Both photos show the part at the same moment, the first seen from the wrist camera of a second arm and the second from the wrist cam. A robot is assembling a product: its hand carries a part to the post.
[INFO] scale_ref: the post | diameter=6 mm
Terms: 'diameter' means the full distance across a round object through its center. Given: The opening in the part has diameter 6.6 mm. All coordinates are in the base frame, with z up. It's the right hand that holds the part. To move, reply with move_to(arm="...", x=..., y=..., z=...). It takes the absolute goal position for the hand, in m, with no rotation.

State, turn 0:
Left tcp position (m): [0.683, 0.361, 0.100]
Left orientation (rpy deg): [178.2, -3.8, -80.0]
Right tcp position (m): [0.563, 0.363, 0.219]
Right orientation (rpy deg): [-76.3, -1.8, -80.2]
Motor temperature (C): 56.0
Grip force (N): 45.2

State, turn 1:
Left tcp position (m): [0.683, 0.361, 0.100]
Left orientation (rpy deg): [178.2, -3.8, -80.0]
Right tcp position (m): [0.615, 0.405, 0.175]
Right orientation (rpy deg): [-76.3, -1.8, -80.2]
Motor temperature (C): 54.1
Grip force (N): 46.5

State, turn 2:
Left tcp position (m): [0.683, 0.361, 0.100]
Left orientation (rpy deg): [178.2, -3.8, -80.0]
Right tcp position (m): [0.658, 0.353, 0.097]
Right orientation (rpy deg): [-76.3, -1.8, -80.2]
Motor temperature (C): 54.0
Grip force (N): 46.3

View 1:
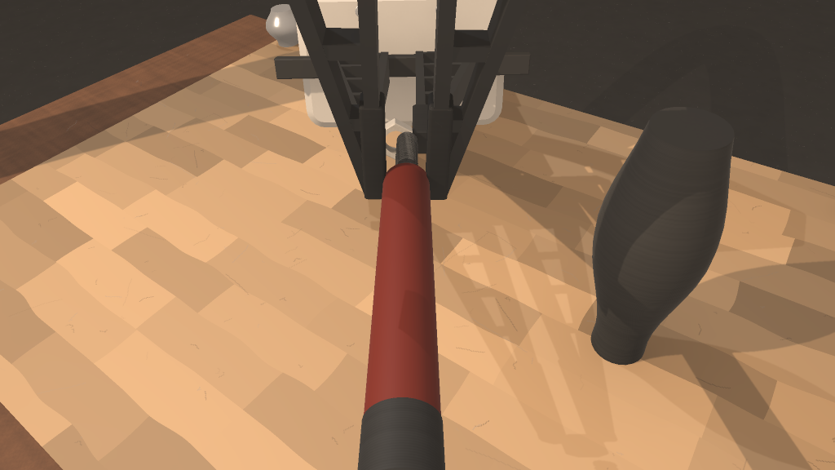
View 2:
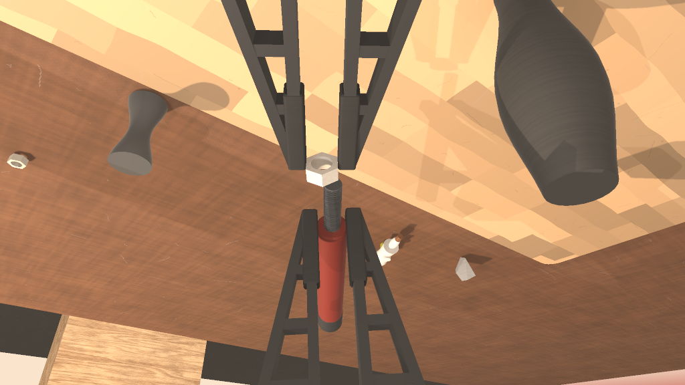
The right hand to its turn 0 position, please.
move_to(arm="right", x=0.563, y=0.363, z=0.219)
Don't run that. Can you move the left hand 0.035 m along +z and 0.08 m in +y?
move_to(arm="left", x=0.683, y=0.441, z=0.135)
